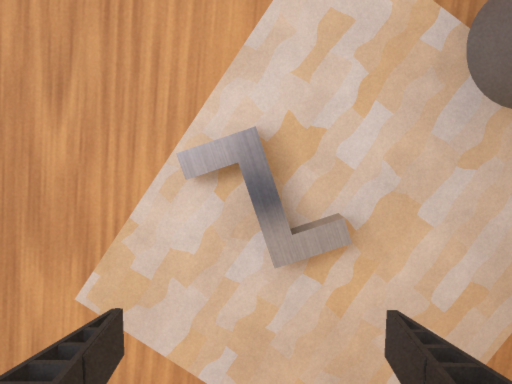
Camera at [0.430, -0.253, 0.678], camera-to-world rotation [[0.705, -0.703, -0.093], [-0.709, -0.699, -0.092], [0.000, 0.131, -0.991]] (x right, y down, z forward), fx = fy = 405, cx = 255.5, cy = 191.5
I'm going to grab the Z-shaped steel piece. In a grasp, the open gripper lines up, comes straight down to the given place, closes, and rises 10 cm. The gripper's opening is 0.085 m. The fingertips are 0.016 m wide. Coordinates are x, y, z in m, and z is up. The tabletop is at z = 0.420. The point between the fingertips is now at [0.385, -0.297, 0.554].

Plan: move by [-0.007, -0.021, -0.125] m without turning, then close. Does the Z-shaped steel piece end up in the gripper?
No

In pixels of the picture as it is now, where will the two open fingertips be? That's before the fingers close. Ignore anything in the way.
[204, 267] and [337, 268]

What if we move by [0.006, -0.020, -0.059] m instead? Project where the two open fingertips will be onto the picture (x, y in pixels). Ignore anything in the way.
[204, 291] and [384, 293]

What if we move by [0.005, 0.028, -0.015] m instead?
[89, 248] and [329, 249]

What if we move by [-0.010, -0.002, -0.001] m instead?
[108, 353] and [365, 355]
